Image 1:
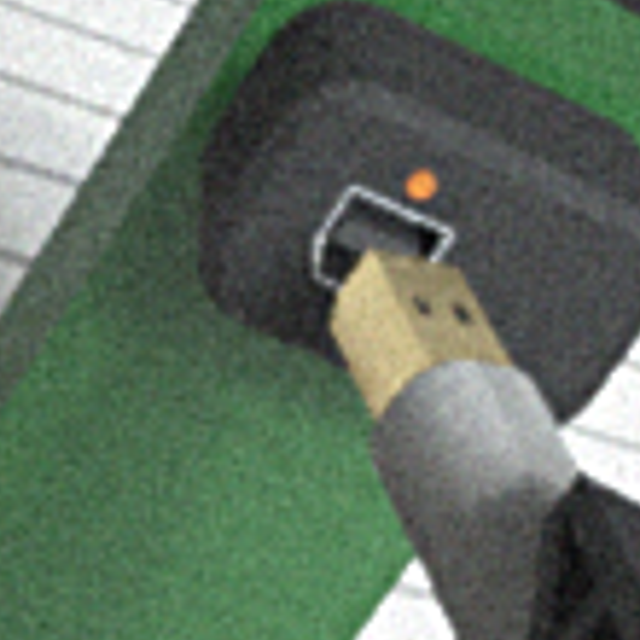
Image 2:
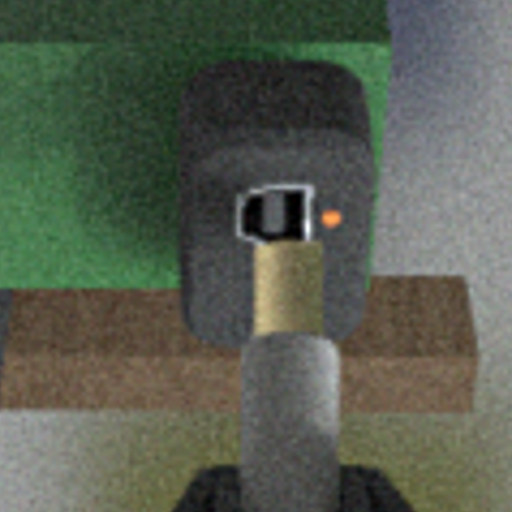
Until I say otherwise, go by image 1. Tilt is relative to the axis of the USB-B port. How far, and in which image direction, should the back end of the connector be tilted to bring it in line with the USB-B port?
16° to the left
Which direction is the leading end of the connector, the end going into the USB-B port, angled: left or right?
left
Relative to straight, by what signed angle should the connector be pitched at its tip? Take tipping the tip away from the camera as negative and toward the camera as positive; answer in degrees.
-13°
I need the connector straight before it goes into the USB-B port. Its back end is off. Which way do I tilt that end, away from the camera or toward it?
Toward the camera.
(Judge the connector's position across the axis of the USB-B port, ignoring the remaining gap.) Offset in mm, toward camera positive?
1.3 mm
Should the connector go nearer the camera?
No
